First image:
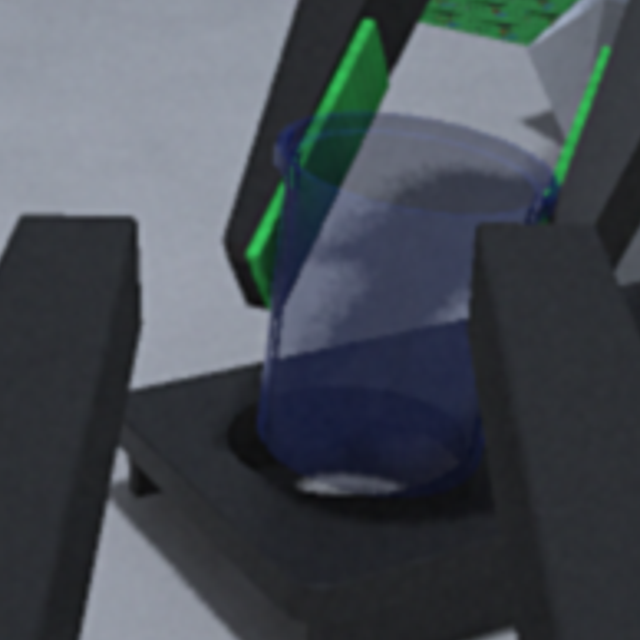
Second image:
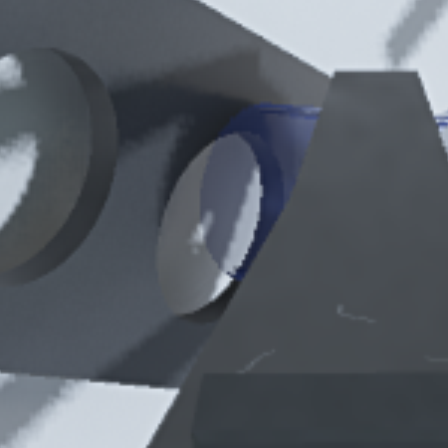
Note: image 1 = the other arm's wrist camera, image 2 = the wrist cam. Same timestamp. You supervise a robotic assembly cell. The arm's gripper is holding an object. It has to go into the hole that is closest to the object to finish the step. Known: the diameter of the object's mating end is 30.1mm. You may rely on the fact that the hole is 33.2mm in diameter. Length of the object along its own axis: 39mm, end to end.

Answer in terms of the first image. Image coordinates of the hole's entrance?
[346, 436]
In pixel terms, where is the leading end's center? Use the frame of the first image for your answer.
[369, 435]
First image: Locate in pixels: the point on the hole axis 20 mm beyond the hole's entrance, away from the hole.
[350, 301]
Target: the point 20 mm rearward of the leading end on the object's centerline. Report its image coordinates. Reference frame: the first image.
[393, 300]
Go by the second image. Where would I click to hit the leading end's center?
[259, 192]
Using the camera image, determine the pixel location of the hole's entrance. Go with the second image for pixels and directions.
[224, 228]
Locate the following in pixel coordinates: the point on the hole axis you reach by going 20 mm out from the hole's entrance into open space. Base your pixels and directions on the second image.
[321, 260]
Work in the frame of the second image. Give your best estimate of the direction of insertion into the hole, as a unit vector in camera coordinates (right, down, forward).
[-0.84, -0.24, 0.48]
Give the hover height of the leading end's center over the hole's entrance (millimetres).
4
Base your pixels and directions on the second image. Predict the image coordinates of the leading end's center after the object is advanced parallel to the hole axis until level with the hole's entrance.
[242, 187]
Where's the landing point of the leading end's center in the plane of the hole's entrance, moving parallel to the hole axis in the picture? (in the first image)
[368, 460]
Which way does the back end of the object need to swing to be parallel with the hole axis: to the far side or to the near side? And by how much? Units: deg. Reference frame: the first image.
3° to the far side
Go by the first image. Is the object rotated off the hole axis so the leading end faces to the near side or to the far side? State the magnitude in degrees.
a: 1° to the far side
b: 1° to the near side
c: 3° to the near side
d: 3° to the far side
d
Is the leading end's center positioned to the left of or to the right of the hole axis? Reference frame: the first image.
Right
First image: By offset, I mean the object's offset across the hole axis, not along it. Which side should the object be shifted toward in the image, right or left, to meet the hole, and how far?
Left, 3 mm
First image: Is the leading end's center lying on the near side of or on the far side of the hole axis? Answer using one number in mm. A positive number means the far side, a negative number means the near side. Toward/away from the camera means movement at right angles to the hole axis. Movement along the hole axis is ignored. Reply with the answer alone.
-7
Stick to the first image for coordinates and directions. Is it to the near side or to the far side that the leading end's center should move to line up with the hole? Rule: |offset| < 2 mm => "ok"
Far side
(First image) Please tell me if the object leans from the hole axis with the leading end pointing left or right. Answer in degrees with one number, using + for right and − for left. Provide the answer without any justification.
-7
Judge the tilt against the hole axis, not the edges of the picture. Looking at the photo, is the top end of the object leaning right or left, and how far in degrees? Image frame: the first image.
Right, 7°
